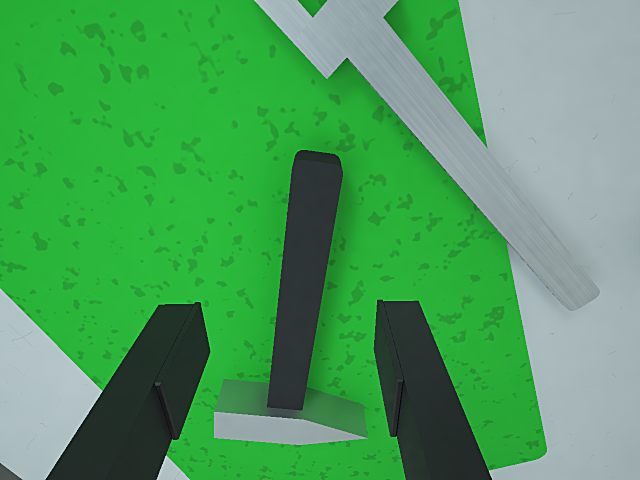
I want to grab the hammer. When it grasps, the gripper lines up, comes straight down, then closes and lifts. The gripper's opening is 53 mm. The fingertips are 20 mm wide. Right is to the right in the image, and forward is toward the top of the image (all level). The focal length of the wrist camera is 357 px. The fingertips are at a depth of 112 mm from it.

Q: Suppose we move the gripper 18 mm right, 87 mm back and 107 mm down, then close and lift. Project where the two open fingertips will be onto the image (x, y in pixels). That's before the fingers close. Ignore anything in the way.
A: (294, 321) and (370, 320)

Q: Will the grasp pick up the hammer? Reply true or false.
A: false
